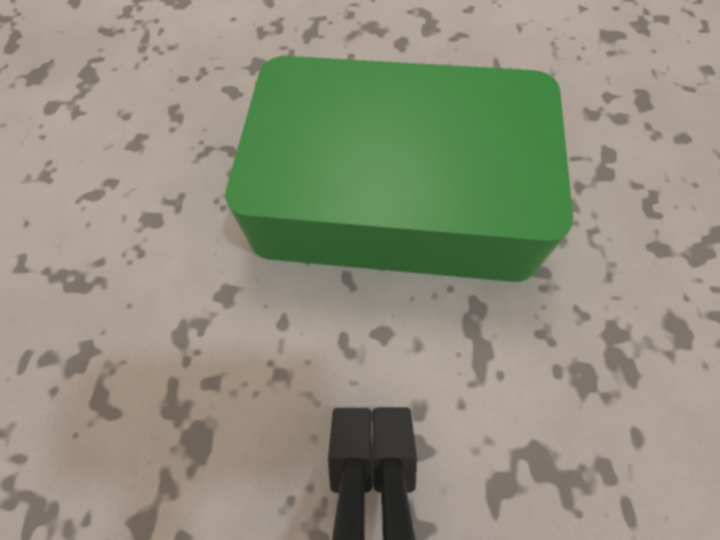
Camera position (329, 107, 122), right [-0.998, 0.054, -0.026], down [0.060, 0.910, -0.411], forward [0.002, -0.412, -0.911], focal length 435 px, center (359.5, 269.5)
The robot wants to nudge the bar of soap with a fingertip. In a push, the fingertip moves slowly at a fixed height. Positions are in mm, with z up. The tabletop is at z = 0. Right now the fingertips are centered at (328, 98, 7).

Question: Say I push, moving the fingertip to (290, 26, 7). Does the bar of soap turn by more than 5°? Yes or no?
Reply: Yes

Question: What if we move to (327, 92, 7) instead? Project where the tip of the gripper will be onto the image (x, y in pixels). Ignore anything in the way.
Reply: (375, 399)
